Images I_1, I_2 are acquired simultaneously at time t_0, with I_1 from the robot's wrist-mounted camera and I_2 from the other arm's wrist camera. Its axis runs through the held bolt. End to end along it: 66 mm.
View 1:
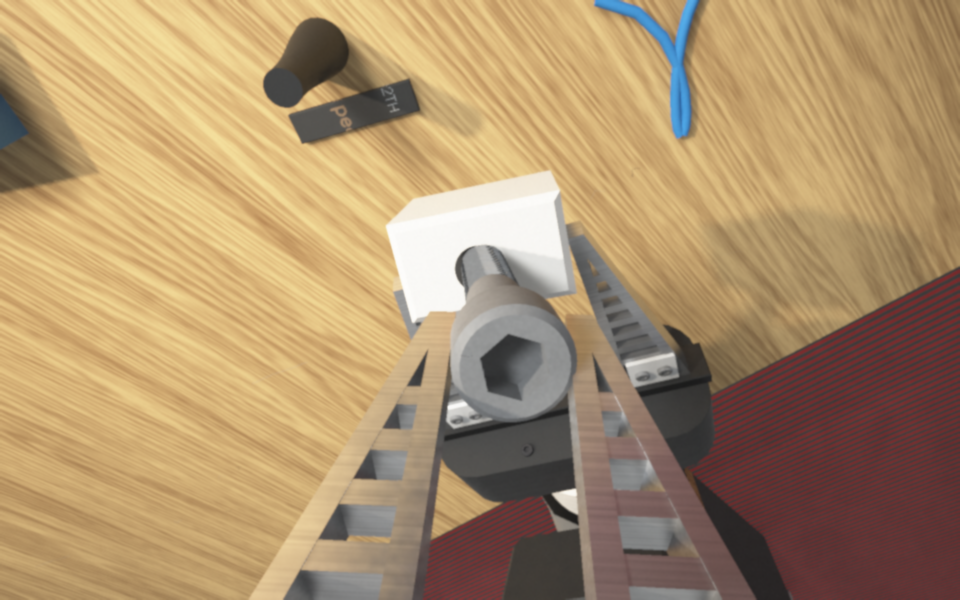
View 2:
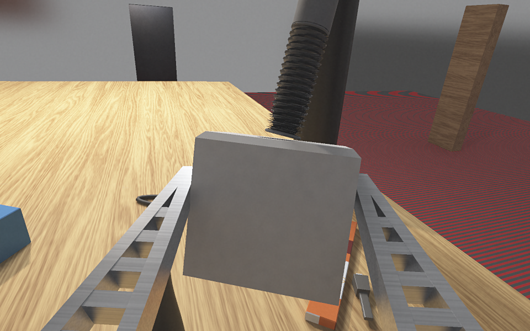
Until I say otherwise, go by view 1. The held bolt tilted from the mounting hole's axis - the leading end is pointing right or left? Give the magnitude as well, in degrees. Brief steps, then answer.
Leading end at (483,266)
50 mm back along its center line: (503,330)
If it were straight, that would be at (468,347)
The difference has a component of 31.2 px right
At about 5.77 px/mm, that's 31.2 / 5.77 = 5.4 mm
Its rear end leans asin(5.4 / 50) = 6° that way, so its leading end points left
=> Left, 6 degrees
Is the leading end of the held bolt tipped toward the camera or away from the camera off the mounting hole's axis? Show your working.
If it were straight, the held bolt would be seen about 17° from end-on
It's seen about 13° from end-on
Its rear end leans 17 - 13 = 4° toward the camera, so its leading end points away from the camera
=> Away
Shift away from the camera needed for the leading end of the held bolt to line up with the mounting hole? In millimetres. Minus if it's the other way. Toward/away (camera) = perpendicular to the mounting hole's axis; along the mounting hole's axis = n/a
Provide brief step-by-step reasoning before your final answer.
View 1: leading end at (483,266), mounting hole at (479,269)
View 2: leading end at (282,135), mounting hole at (277,138)
Let g be the gap along the axis, d the offset away from view 1's camera, and s the offset to the right in view 1
s ≈ 0.9 mm
In view 1 it looks -1.0 mm out along the axis: 0.29 g + 0.96 d - 0.01 s = -1.0
In view 2 it looks 1.2 mm out along the axis: 1.0 g - 0.02 d - 0.01 s = 1.2
Solving: g = 1.2 mm, d = -1.4 mm
=> 1.4
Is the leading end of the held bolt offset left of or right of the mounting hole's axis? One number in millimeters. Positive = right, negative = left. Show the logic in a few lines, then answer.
Leading end at (483,266), mounting hole at (479,269)
Gap along the axis ≈ 1.2 mm
Pushed straight in, it lands at (483,265)
Its miss has a component of 3.4 px right
Scale that way ≈ 3.83 px/mm
Offset = 3.4 / 3.83 = 0.9 mm
=> 0.9
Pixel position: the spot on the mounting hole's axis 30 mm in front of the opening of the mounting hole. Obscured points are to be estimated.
(470,310)
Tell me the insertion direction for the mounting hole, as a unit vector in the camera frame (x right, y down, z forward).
[0.06, -0.34, 0.94]
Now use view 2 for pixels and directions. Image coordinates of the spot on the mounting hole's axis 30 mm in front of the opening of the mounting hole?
(289,38)
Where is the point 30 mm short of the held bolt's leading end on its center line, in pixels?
(308,39)
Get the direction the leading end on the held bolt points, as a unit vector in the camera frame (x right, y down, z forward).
[-0.25, 0.96, 0.10]
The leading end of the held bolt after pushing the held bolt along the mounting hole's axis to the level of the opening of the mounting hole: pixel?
(282,139)
